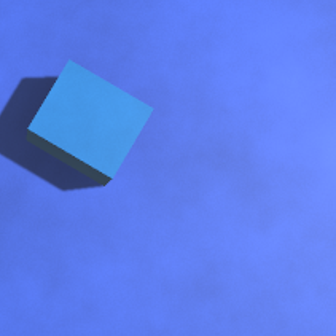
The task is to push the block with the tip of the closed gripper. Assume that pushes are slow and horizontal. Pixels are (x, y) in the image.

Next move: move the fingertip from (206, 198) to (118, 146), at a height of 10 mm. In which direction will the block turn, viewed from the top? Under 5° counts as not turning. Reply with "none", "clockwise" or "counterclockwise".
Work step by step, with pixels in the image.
In the image, it goes mostly left.
The center of mass is at (87, 125).
The push's line passes through the center of mass.
Pushing left, through the center of mass, slides it with almost no turn.
Answer: none
